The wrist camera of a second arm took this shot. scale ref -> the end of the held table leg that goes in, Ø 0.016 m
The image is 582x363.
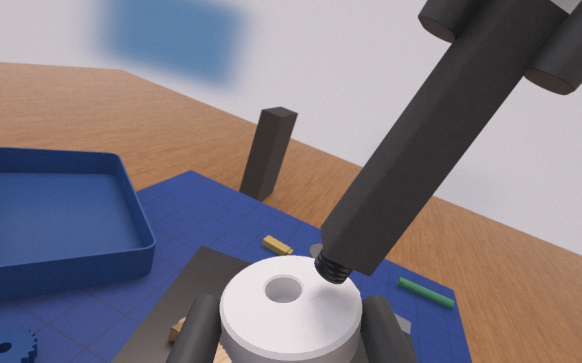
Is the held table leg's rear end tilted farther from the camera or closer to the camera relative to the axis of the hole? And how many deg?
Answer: 2° closer

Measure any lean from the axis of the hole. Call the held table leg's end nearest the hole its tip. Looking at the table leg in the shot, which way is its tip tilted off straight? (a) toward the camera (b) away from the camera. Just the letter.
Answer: b

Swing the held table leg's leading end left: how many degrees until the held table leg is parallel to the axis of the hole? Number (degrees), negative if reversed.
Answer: -27

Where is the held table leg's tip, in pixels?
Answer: [329, 270]

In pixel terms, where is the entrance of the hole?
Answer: [283, 287]

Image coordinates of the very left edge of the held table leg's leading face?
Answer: [314, 264]

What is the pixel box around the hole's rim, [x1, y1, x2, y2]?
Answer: [264, 275, 302, 301]

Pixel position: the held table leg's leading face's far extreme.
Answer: [328, 260]

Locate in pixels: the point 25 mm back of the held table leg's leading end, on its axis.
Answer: [360, 228]

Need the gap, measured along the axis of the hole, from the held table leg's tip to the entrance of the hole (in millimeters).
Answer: 9.8

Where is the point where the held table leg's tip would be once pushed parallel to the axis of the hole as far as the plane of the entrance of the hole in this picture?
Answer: [328, 288]
